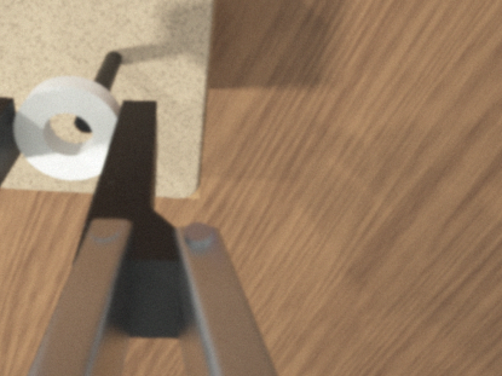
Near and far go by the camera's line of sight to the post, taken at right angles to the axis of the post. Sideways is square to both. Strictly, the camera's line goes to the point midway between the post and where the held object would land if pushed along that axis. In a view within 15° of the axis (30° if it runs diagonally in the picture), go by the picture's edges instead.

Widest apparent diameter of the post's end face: 16 px
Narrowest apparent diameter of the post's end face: 14 px
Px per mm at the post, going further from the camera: 3.0
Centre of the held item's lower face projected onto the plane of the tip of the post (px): (76, 118)
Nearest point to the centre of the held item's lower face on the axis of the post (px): (83, 129)
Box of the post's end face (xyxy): [76, 118, 92, 132]
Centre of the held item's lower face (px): (74, 122)
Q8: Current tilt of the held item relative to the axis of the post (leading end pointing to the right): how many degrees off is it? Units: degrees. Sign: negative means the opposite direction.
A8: 0
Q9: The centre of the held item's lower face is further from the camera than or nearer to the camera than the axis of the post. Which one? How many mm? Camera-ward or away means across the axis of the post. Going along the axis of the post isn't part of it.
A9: Nearer, 1 mm
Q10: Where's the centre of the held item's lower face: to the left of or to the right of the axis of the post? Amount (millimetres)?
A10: Left, 3 mm
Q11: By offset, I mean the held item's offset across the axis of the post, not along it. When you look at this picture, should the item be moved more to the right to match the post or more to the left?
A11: right
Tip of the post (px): (84, 125)
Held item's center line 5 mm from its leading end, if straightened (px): (69, 131)
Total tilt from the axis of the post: 0 deg
